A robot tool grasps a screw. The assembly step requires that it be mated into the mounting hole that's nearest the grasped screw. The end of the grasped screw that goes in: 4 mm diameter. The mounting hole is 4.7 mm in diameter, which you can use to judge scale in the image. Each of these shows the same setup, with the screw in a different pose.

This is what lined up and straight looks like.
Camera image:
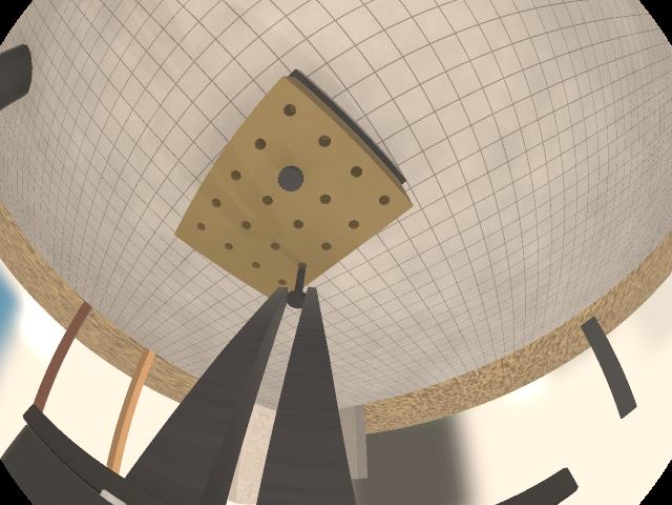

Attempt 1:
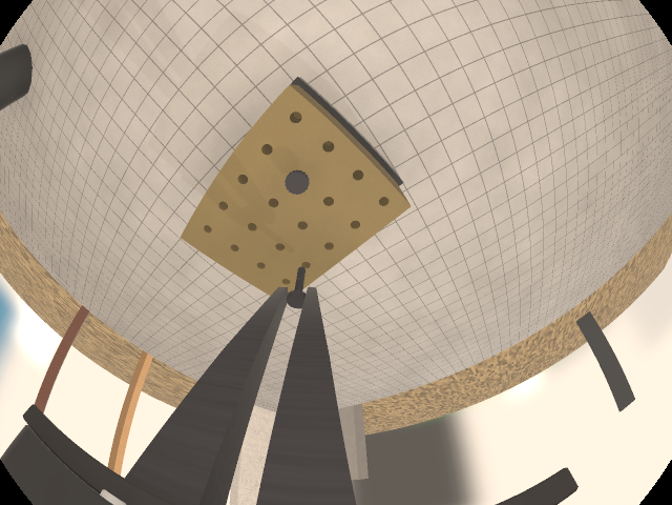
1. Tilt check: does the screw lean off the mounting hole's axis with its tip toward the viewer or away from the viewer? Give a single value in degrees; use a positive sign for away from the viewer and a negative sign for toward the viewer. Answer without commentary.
-1
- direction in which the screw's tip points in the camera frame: [0.00, -0.63, 0.78]
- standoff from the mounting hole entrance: 7 mm
